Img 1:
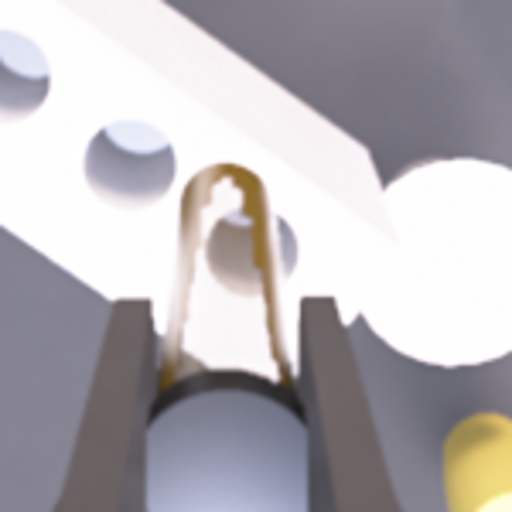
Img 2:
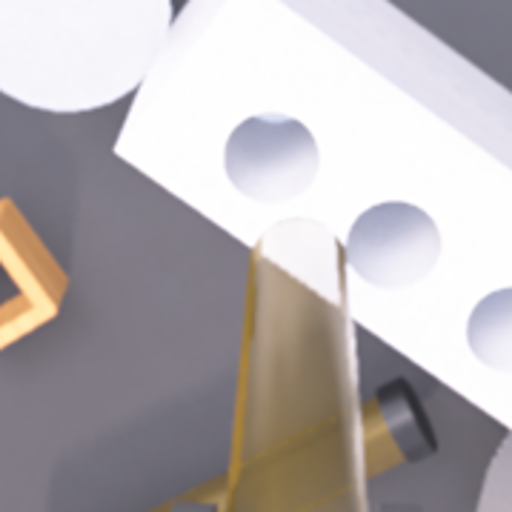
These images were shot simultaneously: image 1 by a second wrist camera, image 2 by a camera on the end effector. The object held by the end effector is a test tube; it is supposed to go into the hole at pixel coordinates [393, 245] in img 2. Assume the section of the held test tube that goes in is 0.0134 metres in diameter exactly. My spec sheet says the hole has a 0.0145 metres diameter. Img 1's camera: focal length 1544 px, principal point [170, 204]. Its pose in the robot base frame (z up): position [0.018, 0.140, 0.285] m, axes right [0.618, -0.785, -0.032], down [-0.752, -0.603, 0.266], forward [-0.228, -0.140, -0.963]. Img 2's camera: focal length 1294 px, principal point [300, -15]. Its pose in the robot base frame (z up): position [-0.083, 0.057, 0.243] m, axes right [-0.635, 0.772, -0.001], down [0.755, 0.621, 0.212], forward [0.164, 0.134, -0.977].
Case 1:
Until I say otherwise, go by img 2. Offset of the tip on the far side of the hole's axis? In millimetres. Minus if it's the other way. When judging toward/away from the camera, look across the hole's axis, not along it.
-4.2
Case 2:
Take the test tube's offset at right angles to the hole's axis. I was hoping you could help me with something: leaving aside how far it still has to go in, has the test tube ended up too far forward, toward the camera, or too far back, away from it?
forward
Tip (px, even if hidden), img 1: [225, 205]
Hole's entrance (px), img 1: [129, 165]
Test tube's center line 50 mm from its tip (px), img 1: [226, 328]
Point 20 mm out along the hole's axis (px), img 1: [120, 201]
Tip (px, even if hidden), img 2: [298, 259]
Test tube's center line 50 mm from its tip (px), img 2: [296, 471]
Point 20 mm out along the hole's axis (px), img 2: [404, 308]
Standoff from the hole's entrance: 11.5 mm
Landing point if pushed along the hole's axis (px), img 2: [298, 226]
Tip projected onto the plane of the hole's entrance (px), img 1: [225, 184]
